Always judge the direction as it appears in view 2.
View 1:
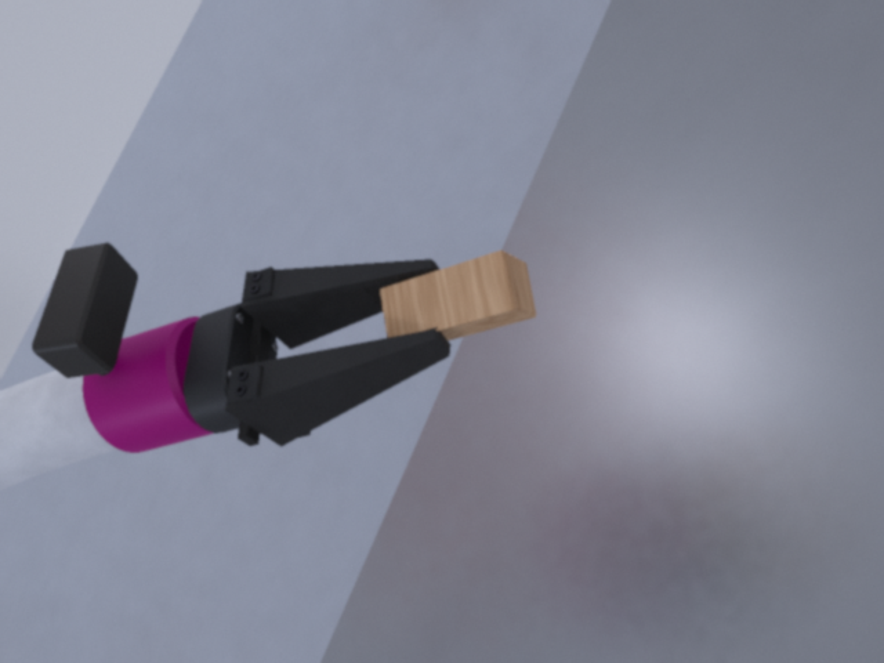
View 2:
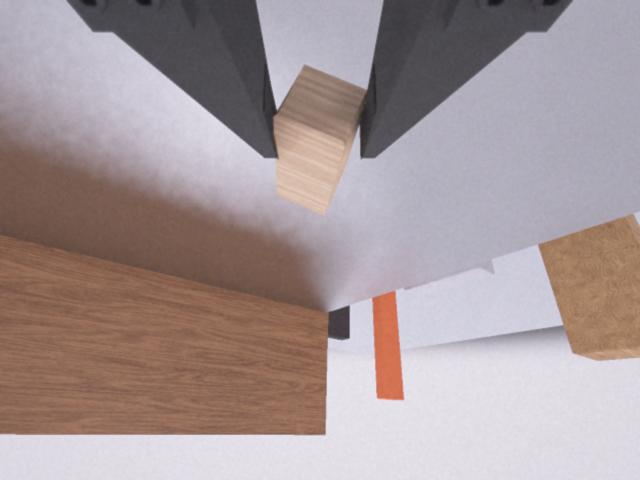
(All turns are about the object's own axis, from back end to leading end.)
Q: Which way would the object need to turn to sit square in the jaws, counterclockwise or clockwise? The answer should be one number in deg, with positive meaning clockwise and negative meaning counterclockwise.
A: -23

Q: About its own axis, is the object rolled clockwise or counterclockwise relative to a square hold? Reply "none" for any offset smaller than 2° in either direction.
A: clockwise
